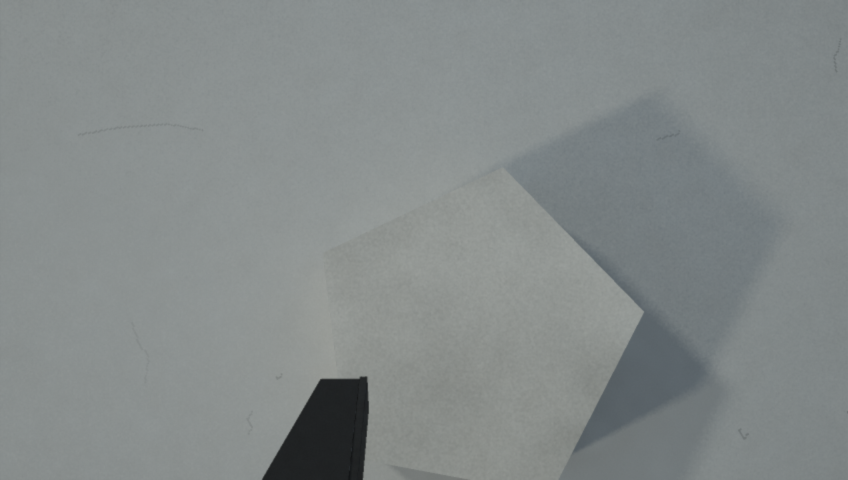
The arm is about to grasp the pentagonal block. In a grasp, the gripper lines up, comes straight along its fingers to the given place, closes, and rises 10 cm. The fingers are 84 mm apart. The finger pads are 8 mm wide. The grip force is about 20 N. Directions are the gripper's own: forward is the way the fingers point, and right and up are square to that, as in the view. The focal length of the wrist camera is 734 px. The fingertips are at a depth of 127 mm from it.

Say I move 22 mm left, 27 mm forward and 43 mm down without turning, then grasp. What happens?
It slips out of the fingers as they lift.
